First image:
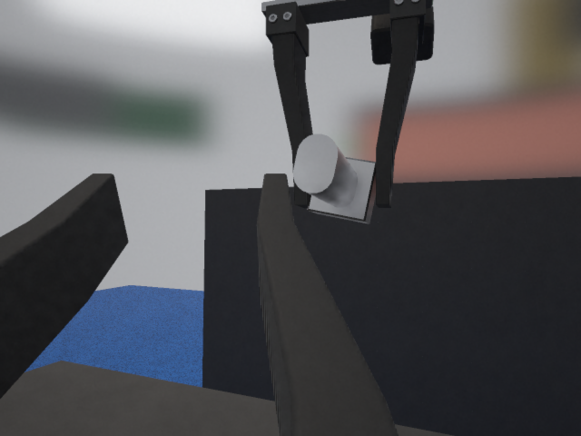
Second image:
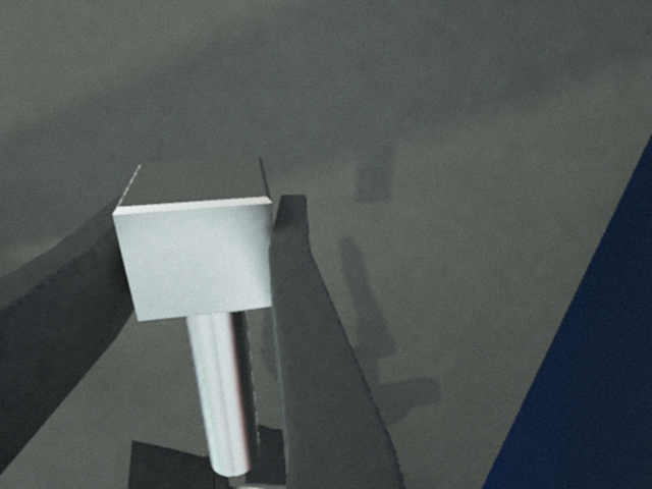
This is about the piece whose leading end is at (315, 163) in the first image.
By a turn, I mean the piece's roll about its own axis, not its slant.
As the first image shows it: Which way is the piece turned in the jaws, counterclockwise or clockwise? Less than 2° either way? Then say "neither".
Clockwise
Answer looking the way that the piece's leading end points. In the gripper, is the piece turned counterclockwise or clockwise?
Counterclockwise
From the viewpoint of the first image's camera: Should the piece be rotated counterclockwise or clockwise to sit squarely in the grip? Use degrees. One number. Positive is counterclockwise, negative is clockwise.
+11.1
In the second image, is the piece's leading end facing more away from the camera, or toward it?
Away
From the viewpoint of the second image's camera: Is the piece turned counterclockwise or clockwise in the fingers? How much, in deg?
11.1° counterclockwise
